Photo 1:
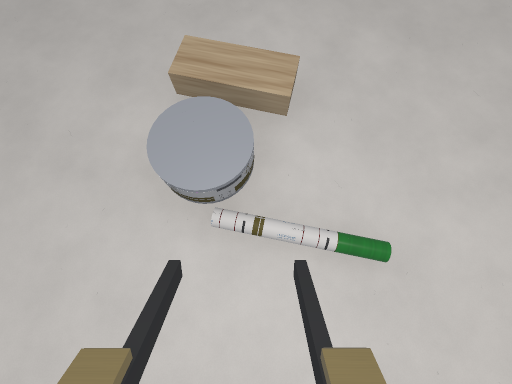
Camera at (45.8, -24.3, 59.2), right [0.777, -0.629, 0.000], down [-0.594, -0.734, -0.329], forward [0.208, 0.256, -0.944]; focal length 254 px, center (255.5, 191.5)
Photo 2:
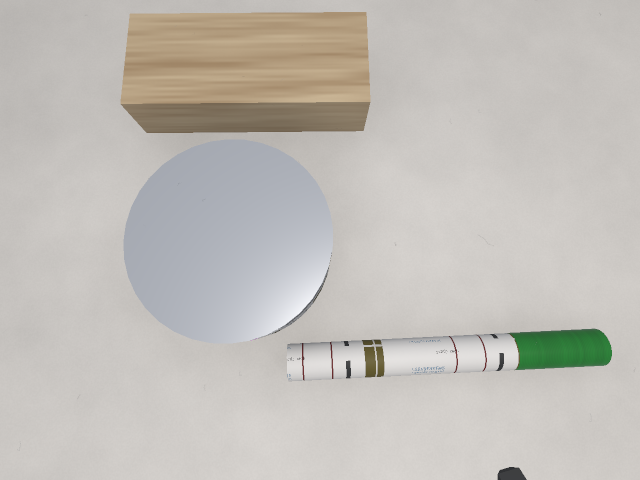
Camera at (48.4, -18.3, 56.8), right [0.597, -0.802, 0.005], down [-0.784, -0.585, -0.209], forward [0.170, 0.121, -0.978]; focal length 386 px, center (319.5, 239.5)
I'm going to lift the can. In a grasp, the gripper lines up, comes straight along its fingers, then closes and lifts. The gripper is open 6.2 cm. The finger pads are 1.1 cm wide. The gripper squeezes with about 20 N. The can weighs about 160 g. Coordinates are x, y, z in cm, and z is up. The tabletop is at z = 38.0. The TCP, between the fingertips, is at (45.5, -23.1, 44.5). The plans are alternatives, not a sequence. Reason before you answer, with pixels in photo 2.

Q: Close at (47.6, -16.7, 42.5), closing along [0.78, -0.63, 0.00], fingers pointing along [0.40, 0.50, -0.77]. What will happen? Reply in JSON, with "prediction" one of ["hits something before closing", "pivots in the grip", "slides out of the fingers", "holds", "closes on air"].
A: Open fingertips: (183, 336) and (350, 293)
Their height above the table: 4.5 cm
Way in: clear.
Between the pads: nothing. They close 0.9 cm short of it.
Answer: {"prediction": "closes on air"}

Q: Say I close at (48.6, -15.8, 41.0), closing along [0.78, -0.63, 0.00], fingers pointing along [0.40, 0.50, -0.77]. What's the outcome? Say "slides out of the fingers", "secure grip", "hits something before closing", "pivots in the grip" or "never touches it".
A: Open fingertips: (198, 301) and (346, 263)
Their height above the table: 3.0 cm
Way in: a finger hits the can at (194, 323).
Answer: hits something before closing
